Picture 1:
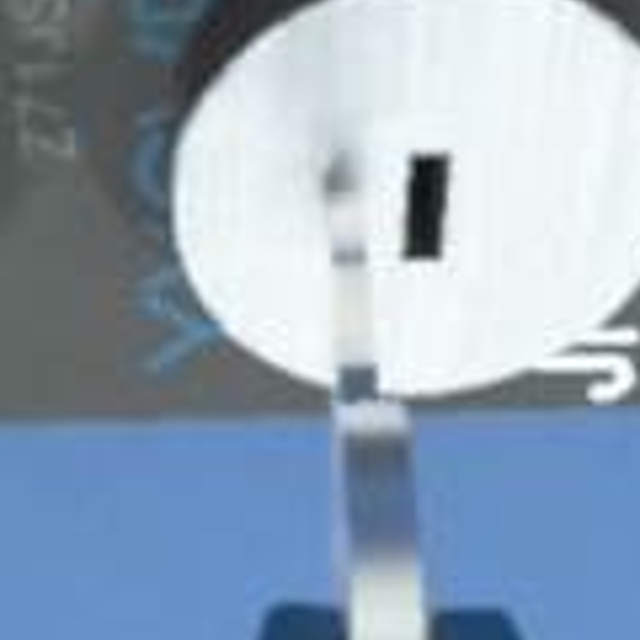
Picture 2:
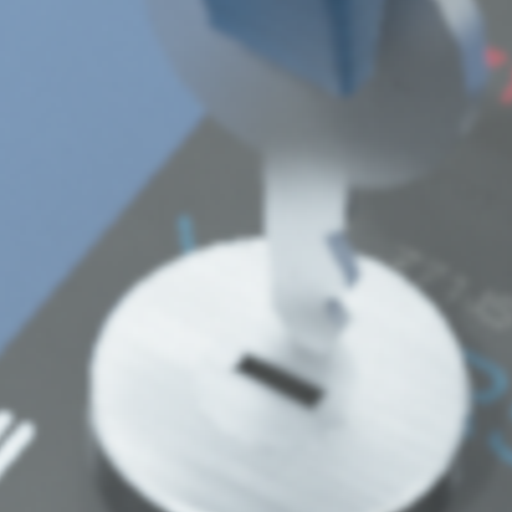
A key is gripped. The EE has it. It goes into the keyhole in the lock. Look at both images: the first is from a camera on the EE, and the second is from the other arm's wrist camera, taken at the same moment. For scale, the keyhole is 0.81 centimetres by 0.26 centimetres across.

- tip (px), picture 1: [344, 207]
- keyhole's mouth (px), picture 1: [425, 207]
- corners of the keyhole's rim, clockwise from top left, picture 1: [408, 152], [452, 151], [442, 259], [400, 260]
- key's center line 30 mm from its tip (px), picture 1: [369, 608]
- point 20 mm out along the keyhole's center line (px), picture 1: [456, 439]
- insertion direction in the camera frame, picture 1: [-0.01, -0.79, 0.62]
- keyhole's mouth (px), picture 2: [278, 381]
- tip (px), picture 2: [317, 340]
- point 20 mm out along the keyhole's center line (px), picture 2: [290, 219]
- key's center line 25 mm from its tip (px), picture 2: [313, 118]
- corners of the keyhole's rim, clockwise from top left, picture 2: [244, 350], [329, 391], [312, 412], [228, 370]
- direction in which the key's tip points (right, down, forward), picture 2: [0.09, 0.63, 0.78]
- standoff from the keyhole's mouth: 0.7 mm
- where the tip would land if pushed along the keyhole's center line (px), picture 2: [316, 345]
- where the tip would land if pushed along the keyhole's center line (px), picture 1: [343, 200]
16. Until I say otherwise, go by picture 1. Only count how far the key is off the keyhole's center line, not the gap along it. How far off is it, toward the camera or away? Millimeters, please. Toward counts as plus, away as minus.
+1.4 mm
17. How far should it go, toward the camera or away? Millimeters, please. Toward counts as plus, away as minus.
-1.4 mm
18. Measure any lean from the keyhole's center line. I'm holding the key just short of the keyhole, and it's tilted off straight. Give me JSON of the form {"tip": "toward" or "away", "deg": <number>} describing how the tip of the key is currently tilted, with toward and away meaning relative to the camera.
{"tip": "toward", "deg": 4.8}
